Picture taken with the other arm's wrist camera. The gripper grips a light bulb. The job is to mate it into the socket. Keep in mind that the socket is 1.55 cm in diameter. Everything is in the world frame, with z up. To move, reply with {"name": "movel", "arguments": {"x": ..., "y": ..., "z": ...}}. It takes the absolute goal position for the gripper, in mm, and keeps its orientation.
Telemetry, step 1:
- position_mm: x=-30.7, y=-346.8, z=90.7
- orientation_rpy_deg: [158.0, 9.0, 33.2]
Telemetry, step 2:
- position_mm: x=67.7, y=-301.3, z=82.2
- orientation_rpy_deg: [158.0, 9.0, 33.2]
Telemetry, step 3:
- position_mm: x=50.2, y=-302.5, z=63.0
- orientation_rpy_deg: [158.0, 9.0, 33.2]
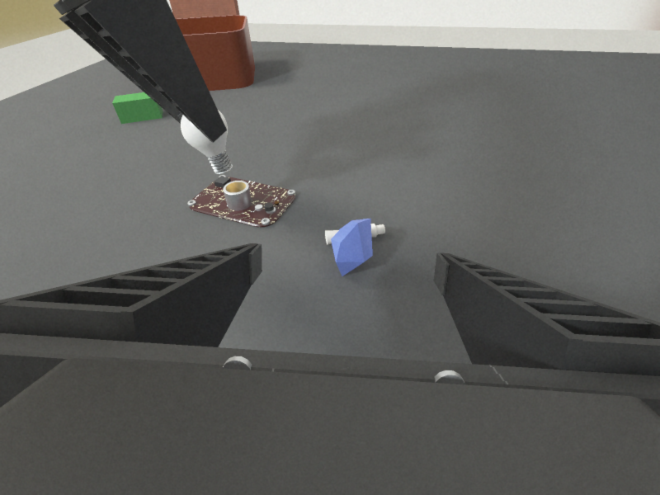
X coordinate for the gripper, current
50.2

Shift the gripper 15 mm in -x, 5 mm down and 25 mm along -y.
{"name": "movel", "arguments": {"x": 35.2, "y": -327.5, "z": 58.0}}
